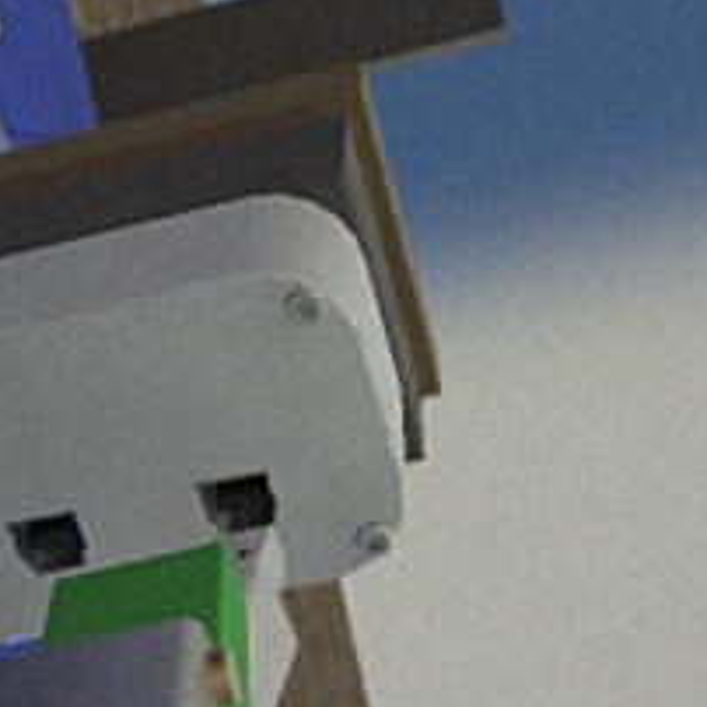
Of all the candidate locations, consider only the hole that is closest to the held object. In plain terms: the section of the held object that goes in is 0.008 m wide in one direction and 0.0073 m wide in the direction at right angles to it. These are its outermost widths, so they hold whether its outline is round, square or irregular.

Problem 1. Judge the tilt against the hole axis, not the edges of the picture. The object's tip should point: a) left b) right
a

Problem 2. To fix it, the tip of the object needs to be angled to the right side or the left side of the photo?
It needs to be angled to the left side.

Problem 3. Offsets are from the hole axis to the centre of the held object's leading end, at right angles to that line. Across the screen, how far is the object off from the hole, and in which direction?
2.3 mm to the right

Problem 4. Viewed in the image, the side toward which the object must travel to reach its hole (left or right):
Left

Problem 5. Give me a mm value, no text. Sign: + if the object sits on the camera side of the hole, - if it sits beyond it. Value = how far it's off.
1.3
